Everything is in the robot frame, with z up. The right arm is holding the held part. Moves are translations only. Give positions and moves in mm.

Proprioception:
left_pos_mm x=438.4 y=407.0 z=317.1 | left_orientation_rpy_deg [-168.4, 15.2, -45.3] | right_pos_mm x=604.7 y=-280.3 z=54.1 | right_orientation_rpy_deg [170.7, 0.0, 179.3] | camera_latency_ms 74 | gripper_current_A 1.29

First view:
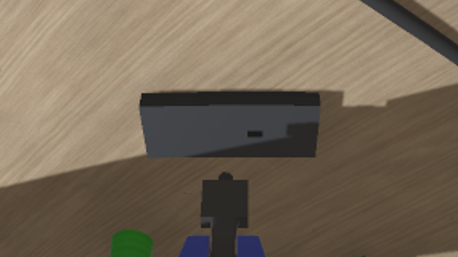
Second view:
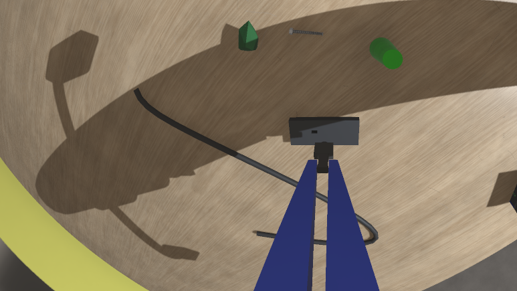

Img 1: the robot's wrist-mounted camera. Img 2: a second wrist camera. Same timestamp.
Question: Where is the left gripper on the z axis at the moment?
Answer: 317.1

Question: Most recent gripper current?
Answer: 1.29 A

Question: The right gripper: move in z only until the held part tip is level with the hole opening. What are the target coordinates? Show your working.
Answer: Now at x=604.7 y=-280.3 z=54.1
Move by x=0.0 y=0.0 z=-18.2
x: 604.7 + 0.0 = 604.7
y: -280.3 + 0.0 = -280.3
z: 54.1 - 18.2 = 35.9
=> x=604.7 y=-280.3 z=35.9

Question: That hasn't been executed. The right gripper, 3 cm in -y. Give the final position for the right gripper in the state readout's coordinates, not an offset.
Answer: x=604.7 y=-310.3 z=54.1
